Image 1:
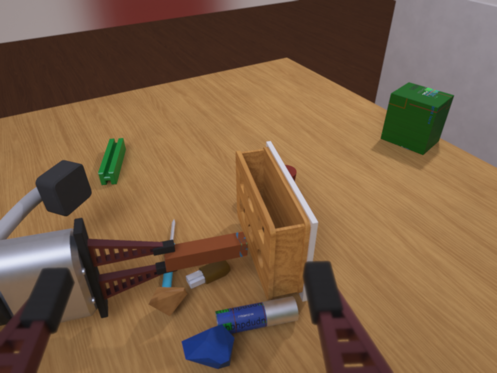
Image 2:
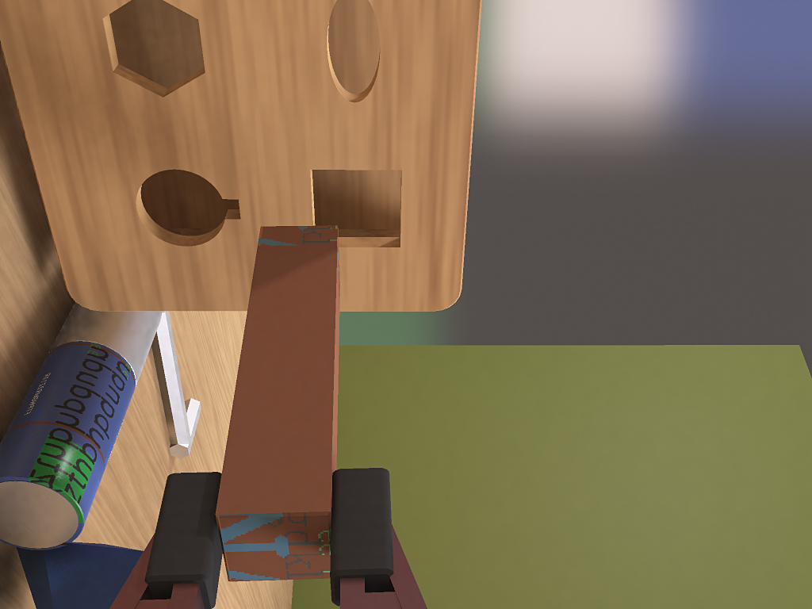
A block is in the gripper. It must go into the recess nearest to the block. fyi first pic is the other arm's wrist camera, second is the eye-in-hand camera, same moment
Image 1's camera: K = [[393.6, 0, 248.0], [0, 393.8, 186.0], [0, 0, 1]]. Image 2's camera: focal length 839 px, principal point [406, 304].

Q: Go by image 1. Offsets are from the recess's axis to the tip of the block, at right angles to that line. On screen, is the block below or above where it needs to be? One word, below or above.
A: below
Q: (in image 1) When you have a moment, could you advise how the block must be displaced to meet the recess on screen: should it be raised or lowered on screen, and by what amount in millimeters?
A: Raised, 9.3 mm
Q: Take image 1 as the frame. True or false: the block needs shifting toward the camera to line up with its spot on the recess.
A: True
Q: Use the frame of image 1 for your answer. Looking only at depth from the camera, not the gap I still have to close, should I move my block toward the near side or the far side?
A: Toward the near side.
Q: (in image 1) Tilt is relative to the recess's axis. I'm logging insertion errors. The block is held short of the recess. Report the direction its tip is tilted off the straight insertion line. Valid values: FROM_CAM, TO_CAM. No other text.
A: FROM_CAM
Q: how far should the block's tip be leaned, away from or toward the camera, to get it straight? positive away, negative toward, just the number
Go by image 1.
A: -3°
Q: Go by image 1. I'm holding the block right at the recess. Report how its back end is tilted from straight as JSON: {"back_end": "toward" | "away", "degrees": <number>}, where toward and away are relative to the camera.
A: {"back_end": "toward", "degrees": 3}
